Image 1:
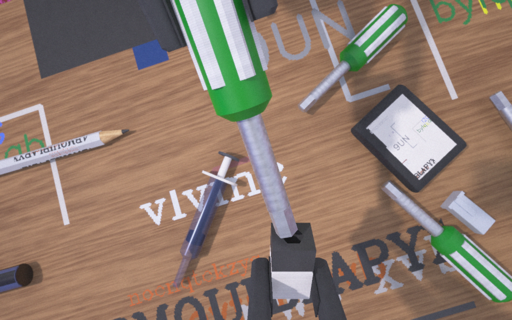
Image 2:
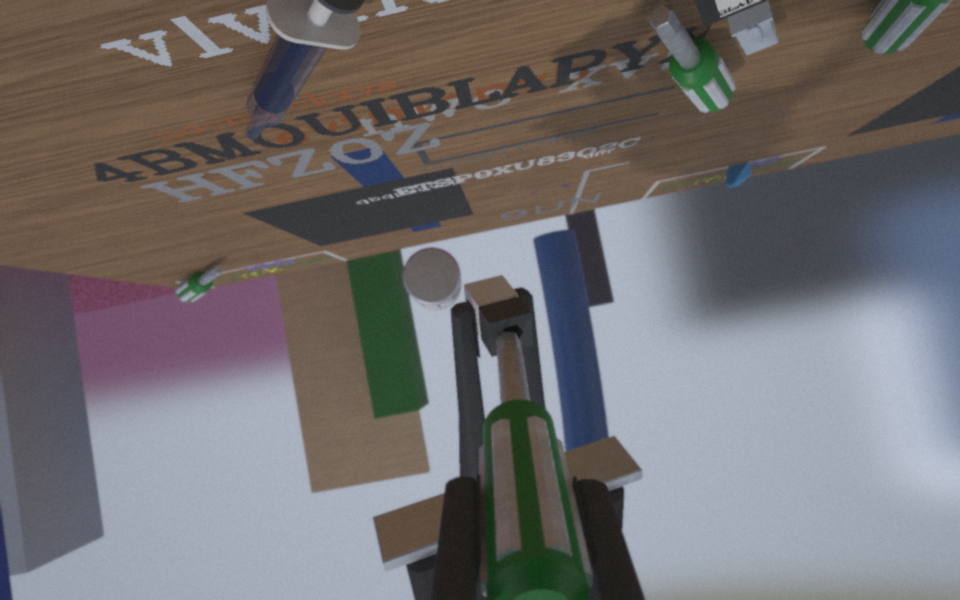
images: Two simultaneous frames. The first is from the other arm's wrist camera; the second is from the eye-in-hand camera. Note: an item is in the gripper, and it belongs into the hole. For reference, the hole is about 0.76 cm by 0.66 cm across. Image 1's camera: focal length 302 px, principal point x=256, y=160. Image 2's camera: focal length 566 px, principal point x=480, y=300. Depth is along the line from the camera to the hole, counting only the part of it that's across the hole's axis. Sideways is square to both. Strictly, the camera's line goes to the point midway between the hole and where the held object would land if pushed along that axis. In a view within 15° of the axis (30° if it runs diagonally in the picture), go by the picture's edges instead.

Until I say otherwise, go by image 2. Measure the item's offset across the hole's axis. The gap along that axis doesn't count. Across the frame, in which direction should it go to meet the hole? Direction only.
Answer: right
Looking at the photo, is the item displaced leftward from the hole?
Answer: Yes
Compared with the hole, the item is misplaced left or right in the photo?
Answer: Left
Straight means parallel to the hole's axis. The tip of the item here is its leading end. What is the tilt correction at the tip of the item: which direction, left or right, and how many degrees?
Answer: Left, 12°
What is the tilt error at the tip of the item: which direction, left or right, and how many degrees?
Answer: Right, 12°
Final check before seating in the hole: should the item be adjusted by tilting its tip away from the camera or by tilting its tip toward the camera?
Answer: It should be adjusted by tilting its tip 17° toward the camera.
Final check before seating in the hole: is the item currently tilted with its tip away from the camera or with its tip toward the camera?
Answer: It is tilted with its tip 17° away from the camera.
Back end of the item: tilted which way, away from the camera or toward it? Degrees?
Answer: Toward the camera, 17°
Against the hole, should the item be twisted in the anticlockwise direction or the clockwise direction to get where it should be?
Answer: anticlockwise
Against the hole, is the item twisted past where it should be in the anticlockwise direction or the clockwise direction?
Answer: clockwise
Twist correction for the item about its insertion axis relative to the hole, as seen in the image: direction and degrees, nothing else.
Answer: counterclockwise 8°
